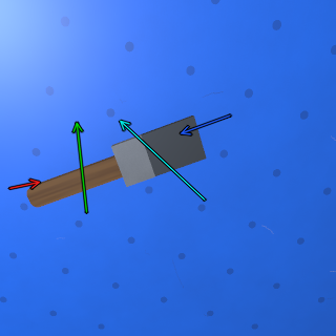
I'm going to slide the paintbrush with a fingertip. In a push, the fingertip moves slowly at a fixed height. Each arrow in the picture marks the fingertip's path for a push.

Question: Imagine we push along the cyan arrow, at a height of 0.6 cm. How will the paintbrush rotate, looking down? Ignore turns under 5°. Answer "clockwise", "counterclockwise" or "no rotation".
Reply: counterclockwise
